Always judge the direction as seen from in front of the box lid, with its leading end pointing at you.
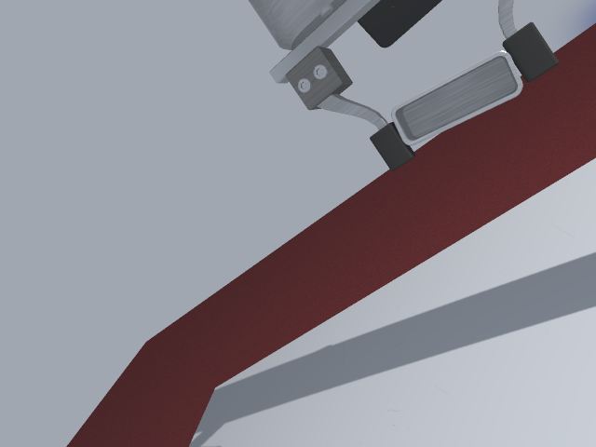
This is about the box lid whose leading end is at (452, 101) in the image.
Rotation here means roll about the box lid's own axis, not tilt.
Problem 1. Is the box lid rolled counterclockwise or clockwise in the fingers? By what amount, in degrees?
8 deg clockwise
